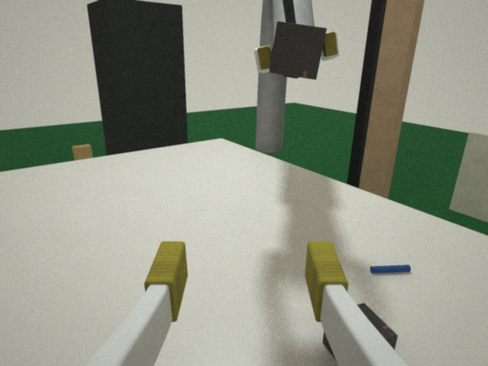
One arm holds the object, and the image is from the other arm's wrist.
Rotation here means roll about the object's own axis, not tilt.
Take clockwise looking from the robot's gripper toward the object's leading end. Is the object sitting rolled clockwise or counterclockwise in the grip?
counterclockwise

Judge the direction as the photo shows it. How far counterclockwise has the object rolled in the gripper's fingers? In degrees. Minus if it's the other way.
-19.3

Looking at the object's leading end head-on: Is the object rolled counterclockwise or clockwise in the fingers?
clockwise

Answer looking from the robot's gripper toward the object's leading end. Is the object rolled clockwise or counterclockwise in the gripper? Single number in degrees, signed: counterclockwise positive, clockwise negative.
19.3
